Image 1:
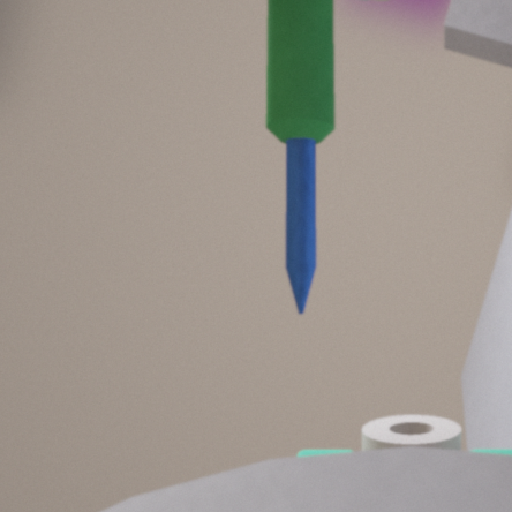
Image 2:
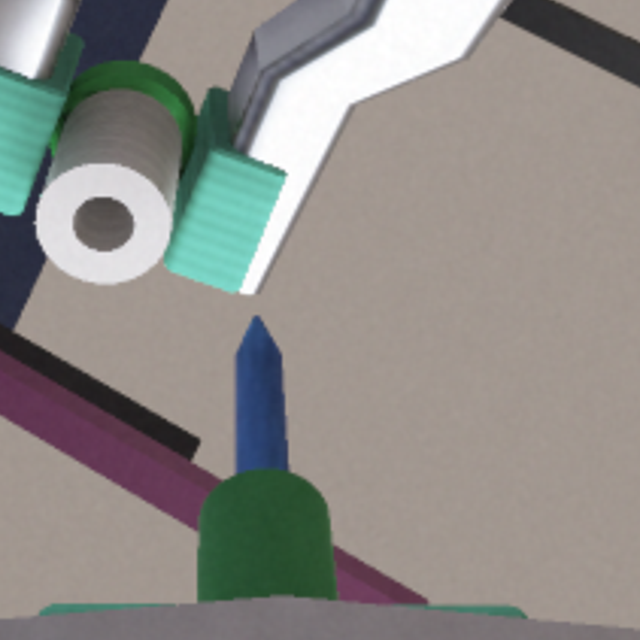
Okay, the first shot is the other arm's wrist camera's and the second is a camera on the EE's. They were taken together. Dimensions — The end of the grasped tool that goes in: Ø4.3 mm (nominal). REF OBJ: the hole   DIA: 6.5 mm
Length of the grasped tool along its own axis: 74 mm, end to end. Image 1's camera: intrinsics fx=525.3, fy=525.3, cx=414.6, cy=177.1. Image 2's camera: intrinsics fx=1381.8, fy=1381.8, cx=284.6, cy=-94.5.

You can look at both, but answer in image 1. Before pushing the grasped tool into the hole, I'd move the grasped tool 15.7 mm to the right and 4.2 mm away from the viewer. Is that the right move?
Yes. It's already straight, so go ahead.
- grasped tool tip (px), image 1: [301, 313]
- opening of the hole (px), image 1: [411, 428]
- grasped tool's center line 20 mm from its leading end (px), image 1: [301, 171]
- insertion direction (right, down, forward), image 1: [0.00, 0.98, -0.18]
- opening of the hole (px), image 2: [103, 224]
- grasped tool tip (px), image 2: [256, 317]
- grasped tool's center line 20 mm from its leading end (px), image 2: [262, 463]
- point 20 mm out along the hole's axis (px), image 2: [77, 337]
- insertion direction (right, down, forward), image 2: [-0.01, -0.29, 0.96]
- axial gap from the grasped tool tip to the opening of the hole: 16.4 mm
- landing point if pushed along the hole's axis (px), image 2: [258, 227]
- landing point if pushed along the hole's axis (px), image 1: [296, 441]
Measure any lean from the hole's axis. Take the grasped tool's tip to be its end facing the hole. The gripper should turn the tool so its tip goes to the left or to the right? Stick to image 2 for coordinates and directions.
So the tip goes to the right.
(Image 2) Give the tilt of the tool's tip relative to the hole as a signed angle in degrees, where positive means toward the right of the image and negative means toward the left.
-2°
